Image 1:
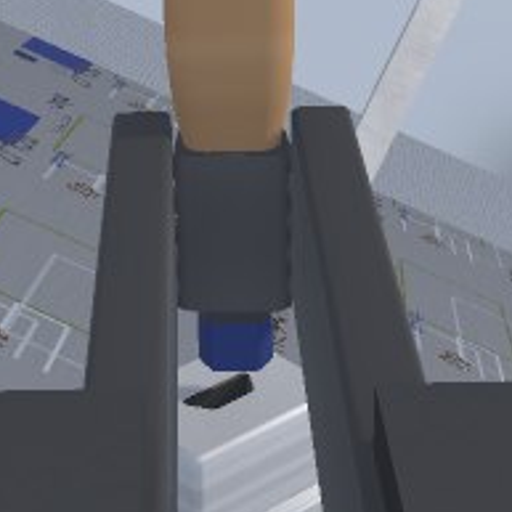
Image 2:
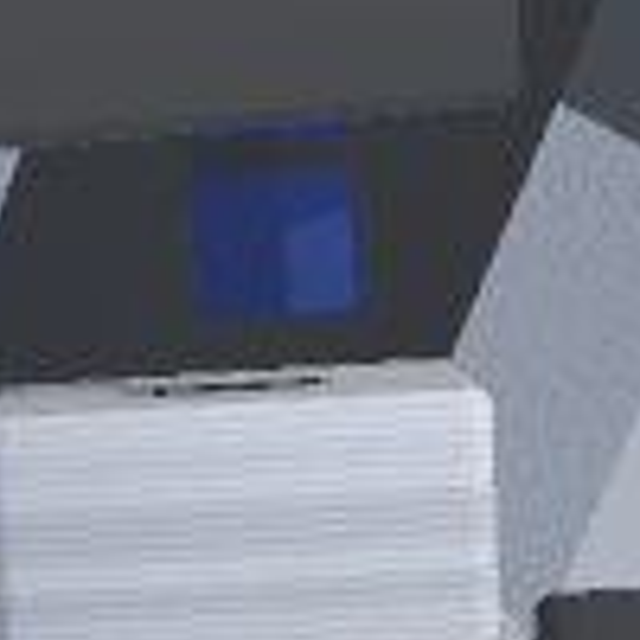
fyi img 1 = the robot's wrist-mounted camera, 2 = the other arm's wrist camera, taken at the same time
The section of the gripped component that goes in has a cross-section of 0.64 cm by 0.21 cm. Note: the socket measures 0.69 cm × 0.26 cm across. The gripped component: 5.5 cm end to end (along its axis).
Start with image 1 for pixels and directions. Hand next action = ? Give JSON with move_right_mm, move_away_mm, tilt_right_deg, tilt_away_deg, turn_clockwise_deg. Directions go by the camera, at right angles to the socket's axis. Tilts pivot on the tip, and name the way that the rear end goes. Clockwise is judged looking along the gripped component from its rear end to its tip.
{"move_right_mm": -1.1, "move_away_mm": -0.7, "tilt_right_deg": 1, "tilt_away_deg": 0, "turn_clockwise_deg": -42}
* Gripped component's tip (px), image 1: (235, 365)
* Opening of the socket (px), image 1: (223, 393)
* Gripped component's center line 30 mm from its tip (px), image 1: (229, 36)
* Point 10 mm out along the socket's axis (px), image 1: (222, 292)
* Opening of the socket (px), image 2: (228, 387)
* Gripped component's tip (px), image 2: (261, 313)
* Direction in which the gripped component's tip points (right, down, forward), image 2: [0.08, 0.98, 0.17]
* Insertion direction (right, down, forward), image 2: [0.07, 0.98, 0.17]
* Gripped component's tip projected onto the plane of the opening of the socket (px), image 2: (265, 385)
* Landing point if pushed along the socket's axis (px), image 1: (235, 388)
